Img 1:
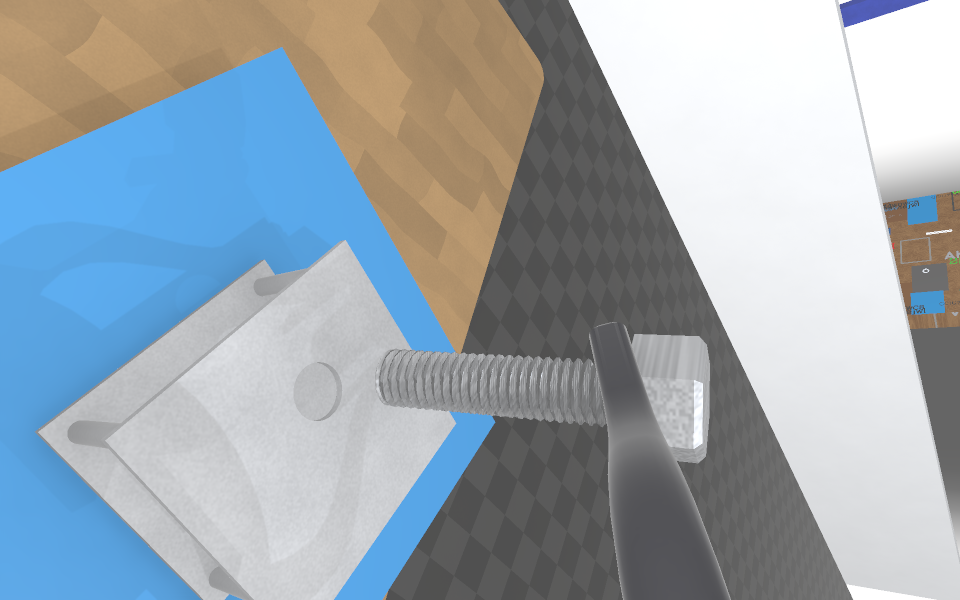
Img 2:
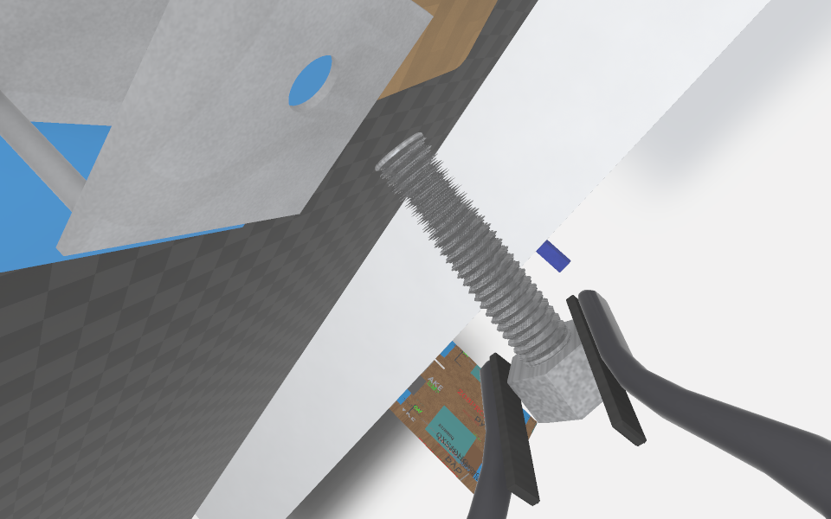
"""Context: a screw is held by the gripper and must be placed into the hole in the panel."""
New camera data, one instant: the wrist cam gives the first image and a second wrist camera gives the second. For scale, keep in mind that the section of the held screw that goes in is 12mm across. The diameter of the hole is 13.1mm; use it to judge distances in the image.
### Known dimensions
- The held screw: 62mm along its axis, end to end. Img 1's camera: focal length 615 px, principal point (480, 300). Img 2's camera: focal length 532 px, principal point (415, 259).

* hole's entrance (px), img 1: (318, 391)
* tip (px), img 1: (389, 377)
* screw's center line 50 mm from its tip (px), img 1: (635, 395)
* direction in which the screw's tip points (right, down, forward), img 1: [-0.91, -0.01, 0.41]
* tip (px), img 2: (397, 149)
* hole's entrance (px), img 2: (314, 84)
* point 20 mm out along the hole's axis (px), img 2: (387, 150)
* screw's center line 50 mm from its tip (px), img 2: (548, 349)
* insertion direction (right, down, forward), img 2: [-0.72, -0.68, 0.16]
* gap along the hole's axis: 20.2 mm
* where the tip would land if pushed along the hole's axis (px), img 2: (325, 85)
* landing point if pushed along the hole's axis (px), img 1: (329, 378)

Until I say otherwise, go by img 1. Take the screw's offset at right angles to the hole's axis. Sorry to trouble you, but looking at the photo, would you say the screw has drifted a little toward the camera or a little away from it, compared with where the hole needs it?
away

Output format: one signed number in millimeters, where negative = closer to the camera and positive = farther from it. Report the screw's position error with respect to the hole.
2.8

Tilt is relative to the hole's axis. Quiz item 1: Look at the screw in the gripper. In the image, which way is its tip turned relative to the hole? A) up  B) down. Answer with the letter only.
A

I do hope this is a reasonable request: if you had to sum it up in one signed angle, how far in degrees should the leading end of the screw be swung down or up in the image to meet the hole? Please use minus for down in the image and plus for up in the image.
-4°

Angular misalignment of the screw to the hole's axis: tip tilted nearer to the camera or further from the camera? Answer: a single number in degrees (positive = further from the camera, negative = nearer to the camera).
-16

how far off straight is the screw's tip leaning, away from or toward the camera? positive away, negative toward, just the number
-16°
